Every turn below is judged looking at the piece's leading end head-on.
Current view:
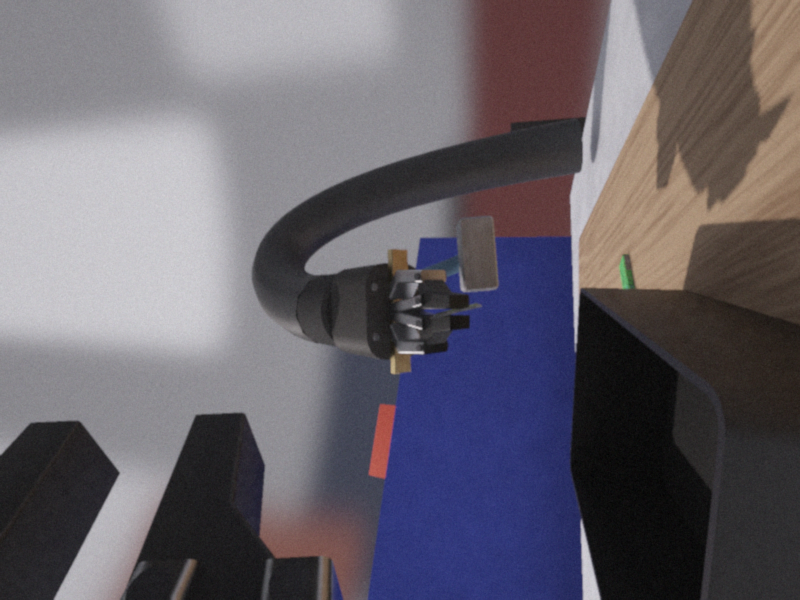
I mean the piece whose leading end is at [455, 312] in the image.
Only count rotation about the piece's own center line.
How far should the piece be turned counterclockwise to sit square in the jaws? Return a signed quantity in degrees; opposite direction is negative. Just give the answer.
-12.6
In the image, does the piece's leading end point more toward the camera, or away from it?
Toward
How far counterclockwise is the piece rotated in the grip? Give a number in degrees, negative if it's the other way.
12.6
